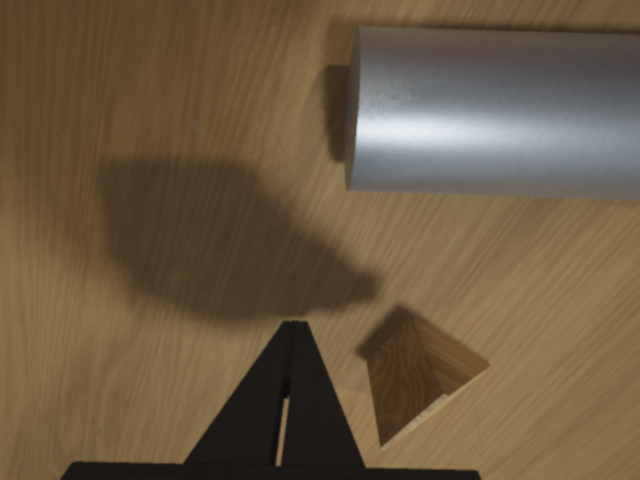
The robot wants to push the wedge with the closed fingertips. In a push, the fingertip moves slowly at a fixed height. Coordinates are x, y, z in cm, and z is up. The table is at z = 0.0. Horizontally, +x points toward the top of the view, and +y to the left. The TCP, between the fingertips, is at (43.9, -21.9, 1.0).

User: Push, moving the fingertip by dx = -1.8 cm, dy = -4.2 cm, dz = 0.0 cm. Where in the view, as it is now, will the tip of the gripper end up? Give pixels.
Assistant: (398, 364)

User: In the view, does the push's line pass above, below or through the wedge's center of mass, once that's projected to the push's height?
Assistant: Through it

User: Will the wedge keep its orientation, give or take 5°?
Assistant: Yes
